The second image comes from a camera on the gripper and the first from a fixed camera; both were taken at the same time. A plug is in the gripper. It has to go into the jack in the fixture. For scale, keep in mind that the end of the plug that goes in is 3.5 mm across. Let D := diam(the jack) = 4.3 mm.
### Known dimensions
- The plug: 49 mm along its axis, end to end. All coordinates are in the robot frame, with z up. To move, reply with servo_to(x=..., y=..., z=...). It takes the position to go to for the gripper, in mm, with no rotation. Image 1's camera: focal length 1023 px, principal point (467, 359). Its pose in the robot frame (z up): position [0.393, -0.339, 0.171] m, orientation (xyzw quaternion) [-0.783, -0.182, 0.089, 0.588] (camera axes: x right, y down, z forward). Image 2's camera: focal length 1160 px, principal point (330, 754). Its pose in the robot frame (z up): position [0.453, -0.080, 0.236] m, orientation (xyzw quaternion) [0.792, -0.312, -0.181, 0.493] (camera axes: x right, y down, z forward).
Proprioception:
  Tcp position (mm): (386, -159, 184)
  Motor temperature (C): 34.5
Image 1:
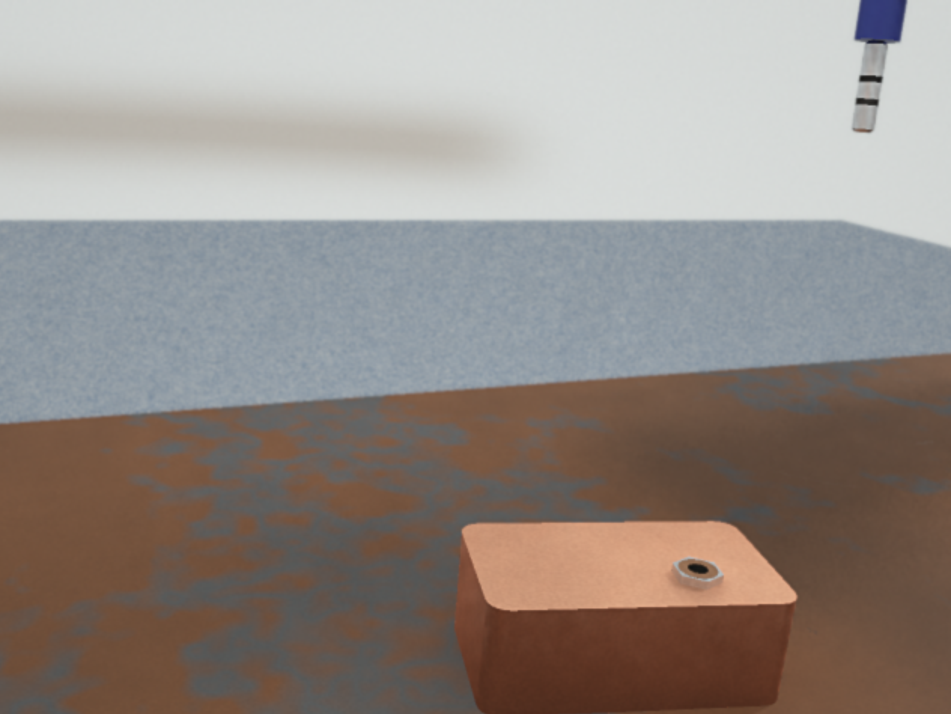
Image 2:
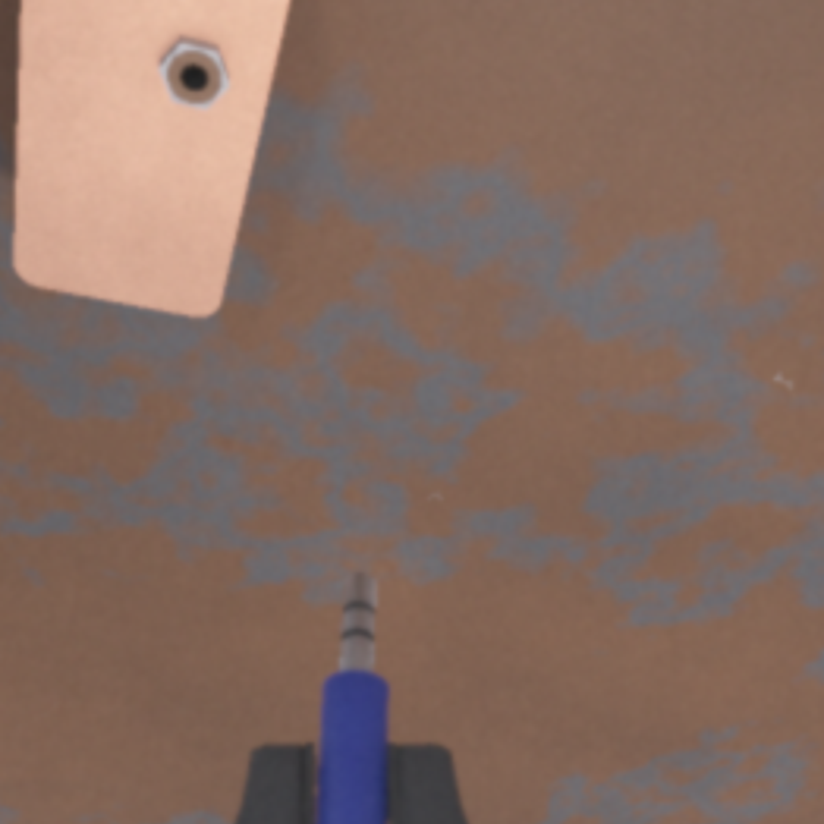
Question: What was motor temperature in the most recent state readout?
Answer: 34.5 C
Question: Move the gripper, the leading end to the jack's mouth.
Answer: servo_to(x=370, y=-146, z=95)
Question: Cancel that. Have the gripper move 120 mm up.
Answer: servo_to(x=386, y=-159, z=304)
